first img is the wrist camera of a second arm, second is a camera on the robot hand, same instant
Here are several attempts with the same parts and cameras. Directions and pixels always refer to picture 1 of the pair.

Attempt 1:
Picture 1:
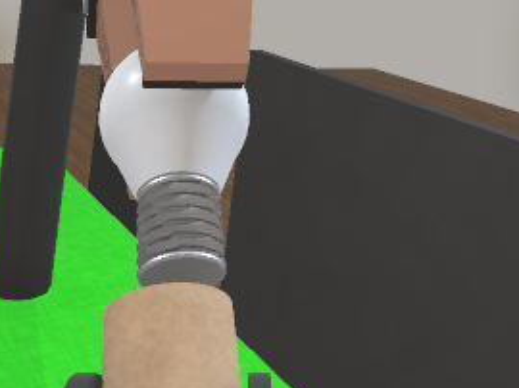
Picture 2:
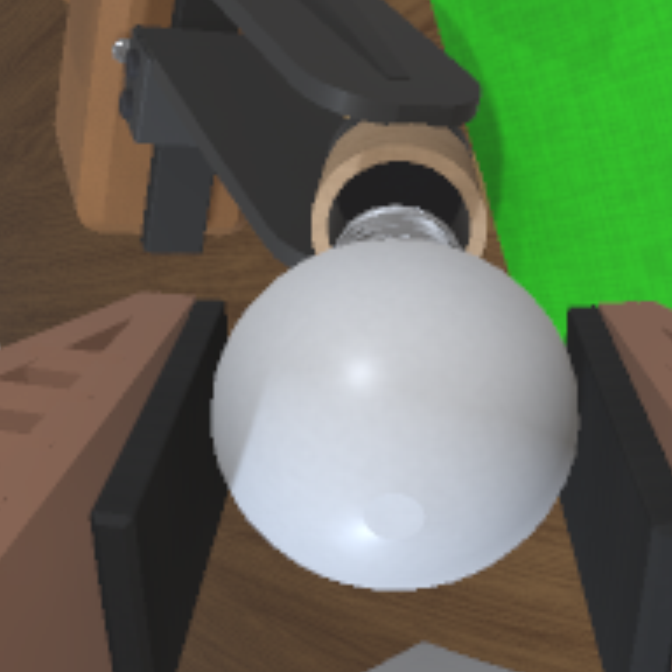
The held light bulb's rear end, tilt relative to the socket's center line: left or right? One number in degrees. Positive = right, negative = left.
1
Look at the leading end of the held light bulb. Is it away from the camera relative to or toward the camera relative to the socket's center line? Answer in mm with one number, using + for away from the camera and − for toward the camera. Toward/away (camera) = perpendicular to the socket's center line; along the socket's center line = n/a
0.2
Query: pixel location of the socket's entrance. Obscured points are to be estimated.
[168, 312]

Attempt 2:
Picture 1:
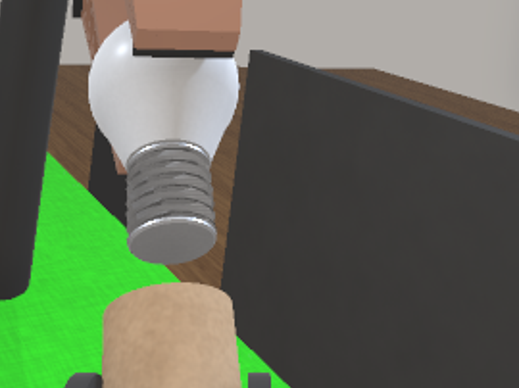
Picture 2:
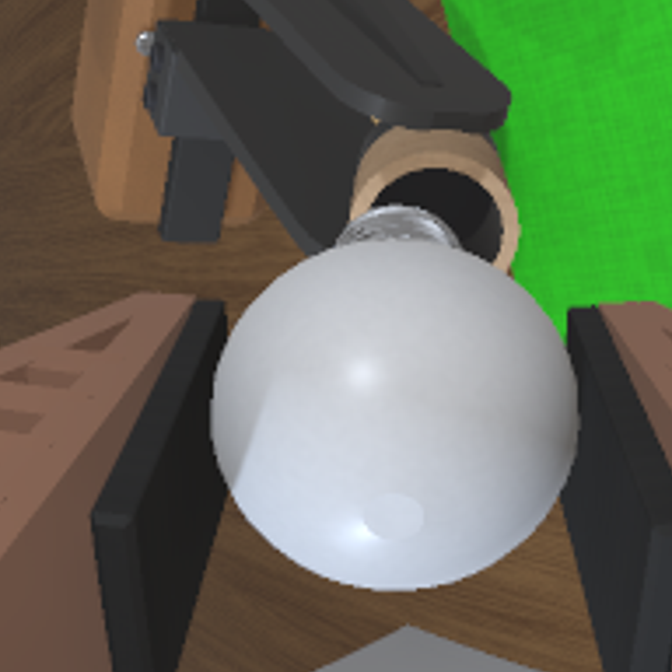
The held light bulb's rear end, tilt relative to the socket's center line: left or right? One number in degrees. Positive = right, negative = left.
0
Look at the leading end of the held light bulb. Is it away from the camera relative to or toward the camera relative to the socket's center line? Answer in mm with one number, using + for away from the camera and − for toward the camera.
-3.8
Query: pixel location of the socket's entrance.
[168, 312]

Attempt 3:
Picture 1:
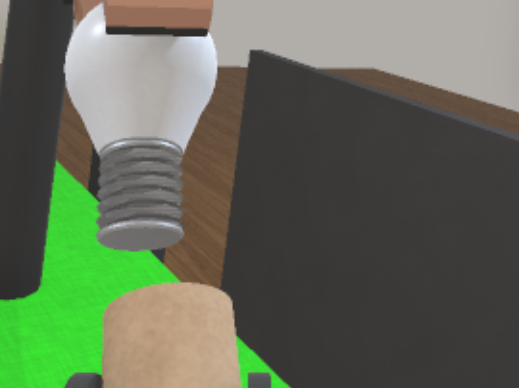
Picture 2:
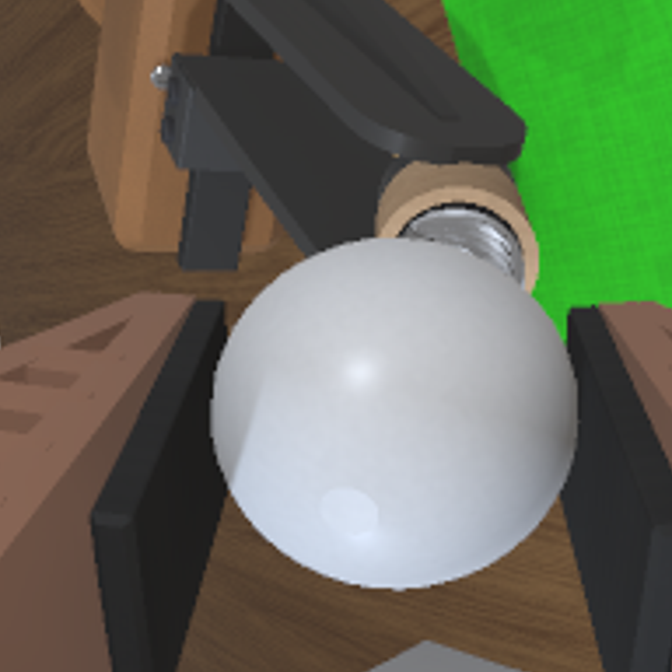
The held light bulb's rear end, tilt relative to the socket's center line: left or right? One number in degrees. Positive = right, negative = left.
2
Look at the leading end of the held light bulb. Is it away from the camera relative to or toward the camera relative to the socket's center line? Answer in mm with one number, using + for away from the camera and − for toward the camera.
-0.7
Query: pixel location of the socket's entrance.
[168, 312]

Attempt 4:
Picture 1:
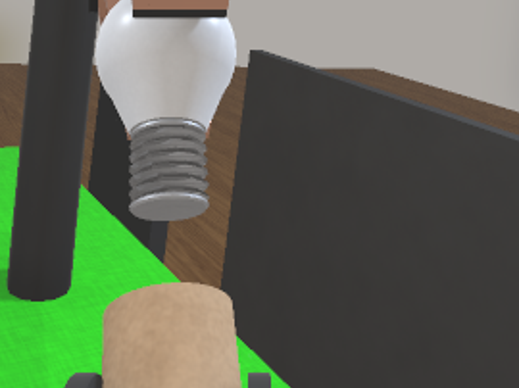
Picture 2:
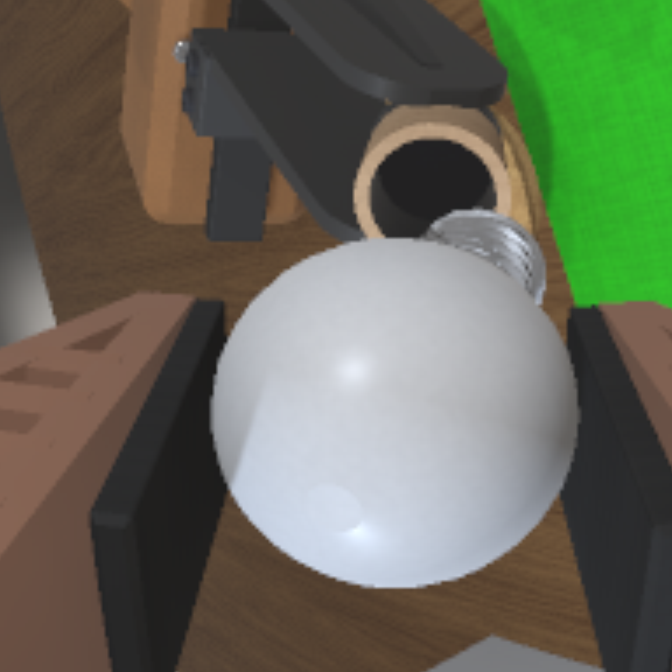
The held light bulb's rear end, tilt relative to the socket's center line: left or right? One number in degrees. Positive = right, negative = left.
2
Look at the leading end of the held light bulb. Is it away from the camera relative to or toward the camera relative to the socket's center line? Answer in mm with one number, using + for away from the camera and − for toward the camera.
5.6
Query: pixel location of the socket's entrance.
[168, 312]

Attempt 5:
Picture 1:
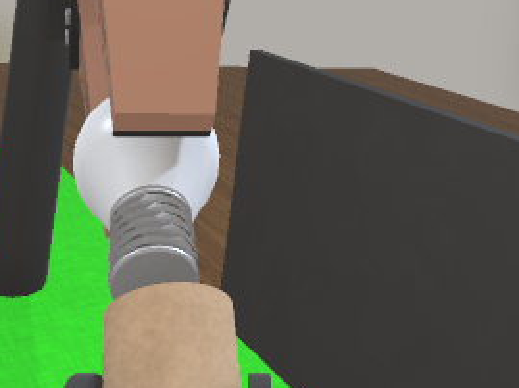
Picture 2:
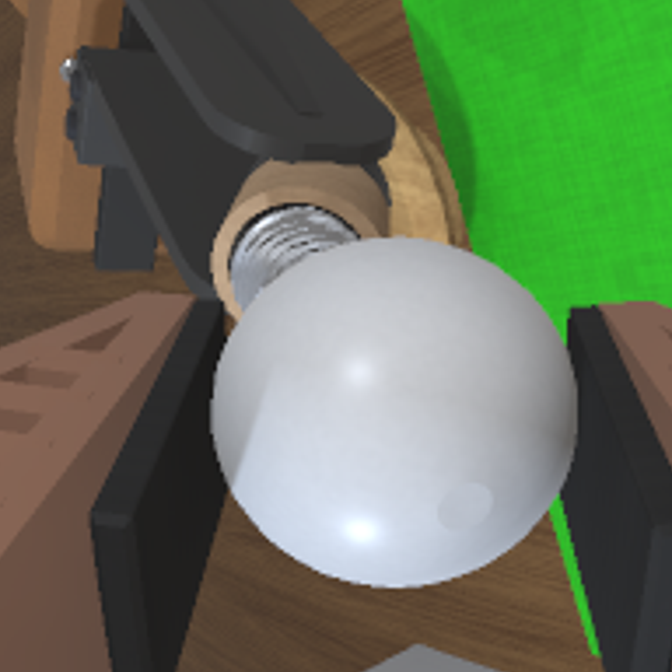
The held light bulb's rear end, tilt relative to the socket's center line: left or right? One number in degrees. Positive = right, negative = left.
-1
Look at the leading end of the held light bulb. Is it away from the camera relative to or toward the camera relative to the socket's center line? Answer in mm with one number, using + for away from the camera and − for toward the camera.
-0.2
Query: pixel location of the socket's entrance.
[168, 312]
